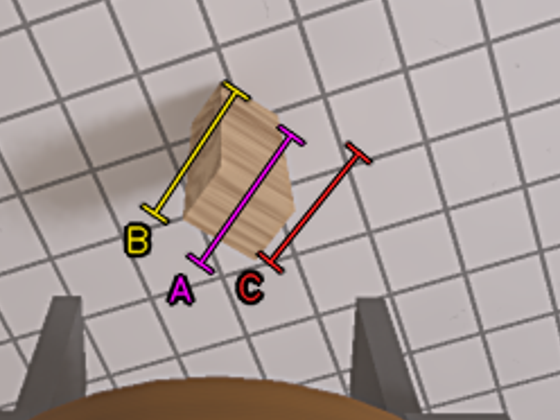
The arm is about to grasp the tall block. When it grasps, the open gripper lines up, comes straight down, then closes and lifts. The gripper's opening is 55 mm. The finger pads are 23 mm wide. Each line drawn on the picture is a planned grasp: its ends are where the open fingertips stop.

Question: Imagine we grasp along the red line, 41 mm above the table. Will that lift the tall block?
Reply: No
